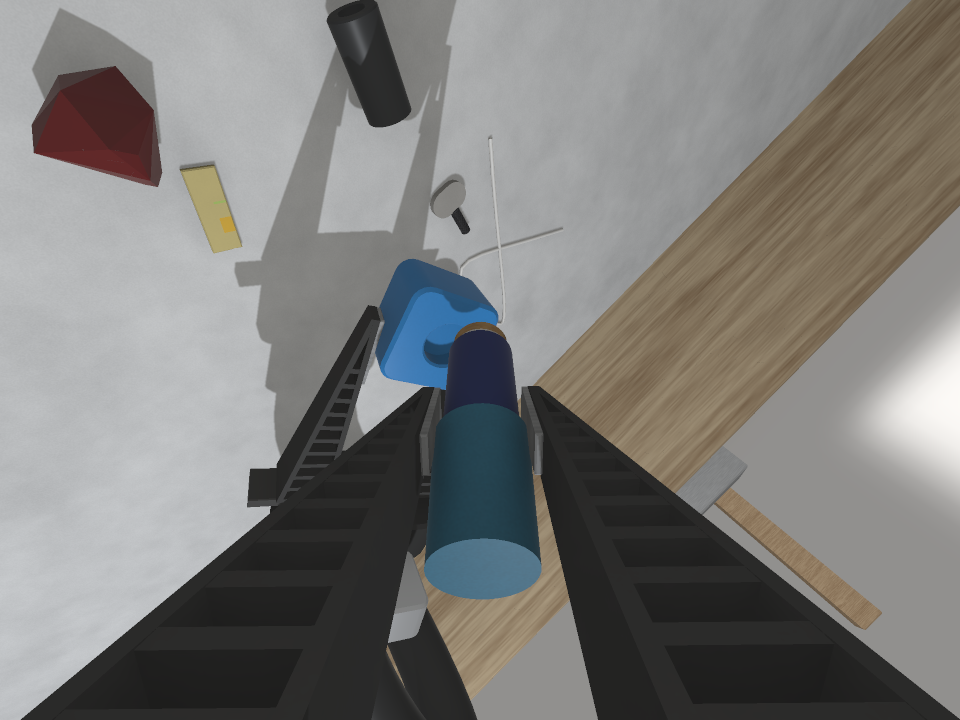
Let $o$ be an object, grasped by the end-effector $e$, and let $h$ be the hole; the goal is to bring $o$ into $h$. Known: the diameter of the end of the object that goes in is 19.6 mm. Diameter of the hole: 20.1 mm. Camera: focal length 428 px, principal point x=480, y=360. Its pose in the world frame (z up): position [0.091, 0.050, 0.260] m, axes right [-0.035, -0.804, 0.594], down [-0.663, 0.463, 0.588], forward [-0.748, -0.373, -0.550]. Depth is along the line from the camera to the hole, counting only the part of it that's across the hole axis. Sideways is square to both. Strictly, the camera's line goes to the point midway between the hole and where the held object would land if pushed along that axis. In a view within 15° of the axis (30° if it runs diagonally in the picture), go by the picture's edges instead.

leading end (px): x=480, y=343
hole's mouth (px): x=448, y=346
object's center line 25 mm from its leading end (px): x=480, y=386
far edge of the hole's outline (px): x=458, y=361
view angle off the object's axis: 33.9°
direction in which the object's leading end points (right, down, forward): [0.00, -0.59, 0.81]
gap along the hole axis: 17.5 mm
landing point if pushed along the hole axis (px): x=464, y=319
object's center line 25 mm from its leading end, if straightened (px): x=507, y=384

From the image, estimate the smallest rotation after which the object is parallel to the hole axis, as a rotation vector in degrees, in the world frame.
[20, -4, -2]

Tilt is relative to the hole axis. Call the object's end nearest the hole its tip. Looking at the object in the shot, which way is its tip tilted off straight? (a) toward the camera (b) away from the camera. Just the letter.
b

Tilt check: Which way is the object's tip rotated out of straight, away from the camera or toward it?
The tip is rotated 9.9° away from the camera.

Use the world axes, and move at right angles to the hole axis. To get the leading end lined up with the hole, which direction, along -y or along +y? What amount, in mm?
8.7 mm +y

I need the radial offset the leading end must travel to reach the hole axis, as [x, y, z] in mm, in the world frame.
[-10.1, 8.7, -0.5]

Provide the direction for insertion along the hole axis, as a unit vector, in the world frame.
[-0.17, -0.25, -0.95]

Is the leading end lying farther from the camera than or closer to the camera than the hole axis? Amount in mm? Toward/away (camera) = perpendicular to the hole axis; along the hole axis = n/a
7.1 mm closer
